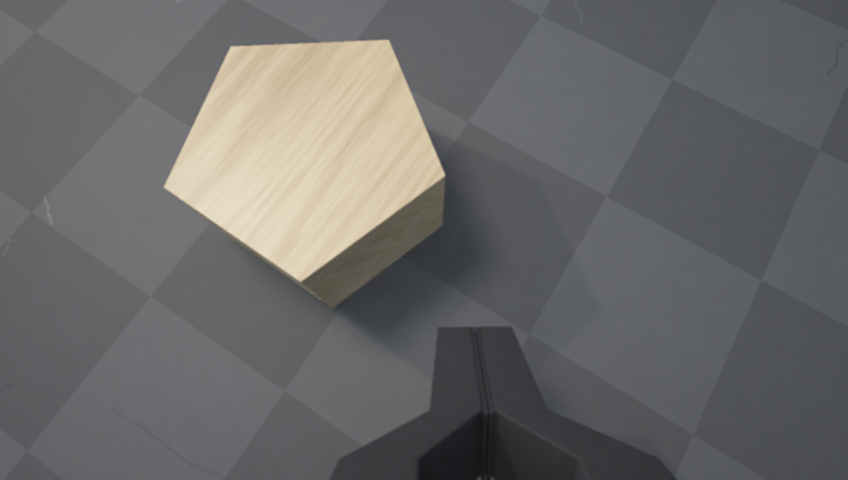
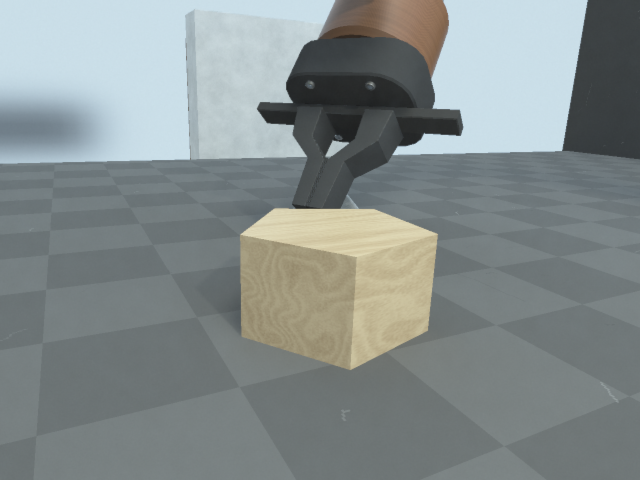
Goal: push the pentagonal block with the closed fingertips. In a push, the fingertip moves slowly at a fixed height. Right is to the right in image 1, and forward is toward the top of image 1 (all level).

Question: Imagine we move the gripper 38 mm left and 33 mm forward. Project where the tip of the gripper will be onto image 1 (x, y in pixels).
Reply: [322, 227]

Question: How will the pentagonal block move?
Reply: It slides, and turns clockwise by about 20° (seen from above).
